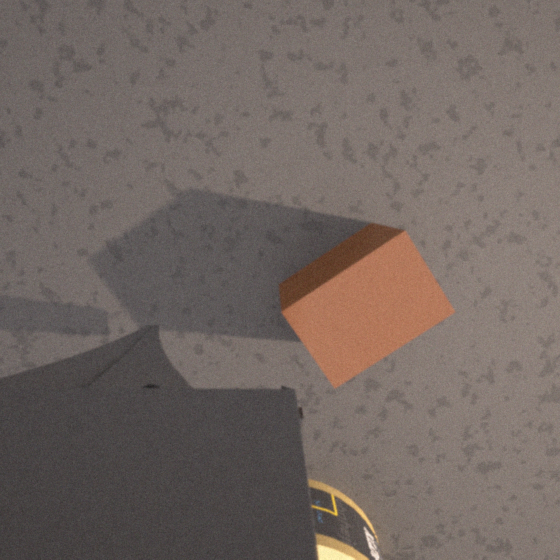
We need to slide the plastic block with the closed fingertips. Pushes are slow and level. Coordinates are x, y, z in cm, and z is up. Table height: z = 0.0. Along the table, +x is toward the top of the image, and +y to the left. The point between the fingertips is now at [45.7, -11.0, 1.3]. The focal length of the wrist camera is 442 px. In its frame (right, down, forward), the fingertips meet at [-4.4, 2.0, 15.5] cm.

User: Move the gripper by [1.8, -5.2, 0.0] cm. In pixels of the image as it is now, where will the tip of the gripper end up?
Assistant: [301, 288]

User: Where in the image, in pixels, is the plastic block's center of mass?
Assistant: [355, 296]

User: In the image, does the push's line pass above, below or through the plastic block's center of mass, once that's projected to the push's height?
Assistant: Above it

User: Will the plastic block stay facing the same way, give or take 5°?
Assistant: No

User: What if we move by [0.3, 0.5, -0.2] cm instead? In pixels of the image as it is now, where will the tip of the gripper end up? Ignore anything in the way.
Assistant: [139, 327]

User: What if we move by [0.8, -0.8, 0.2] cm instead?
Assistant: [175, 316]

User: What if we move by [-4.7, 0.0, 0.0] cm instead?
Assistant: [160, 459]
